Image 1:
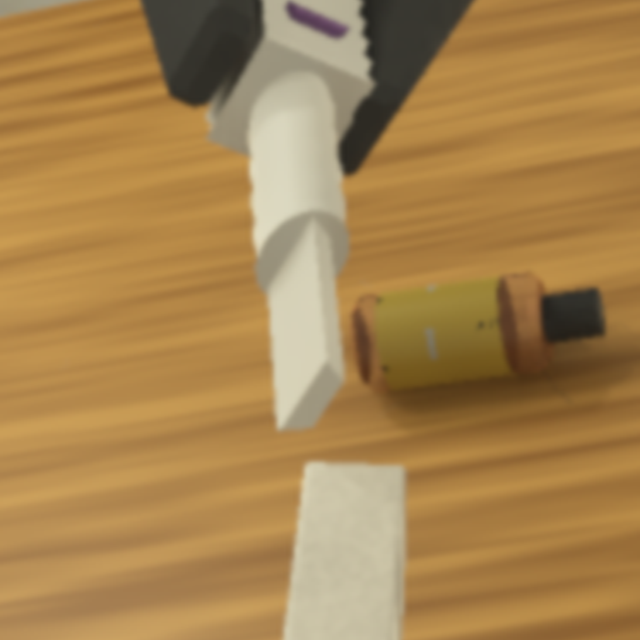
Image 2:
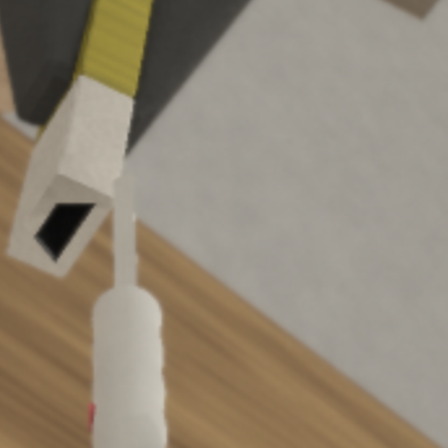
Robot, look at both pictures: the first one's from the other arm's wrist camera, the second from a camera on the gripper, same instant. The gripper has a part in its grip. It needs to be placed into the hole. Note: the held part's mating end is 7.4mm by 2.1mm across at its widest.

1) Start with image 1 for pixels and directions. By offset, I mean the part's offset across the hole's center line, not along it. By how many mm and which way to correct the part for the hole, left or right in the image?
4 mm right
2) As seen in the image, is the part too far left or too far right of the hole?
Too far left
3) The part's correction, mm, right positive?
4 mm
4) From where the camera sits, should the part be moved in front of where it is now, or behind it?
behind
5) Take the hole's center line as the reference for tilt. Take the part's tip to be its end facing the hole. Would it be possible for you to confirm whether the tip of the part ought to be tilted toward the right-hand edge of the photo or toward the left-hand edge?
It ought to be tilted toward the left-hand edge.
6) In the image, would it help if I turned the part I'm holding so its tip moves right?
No
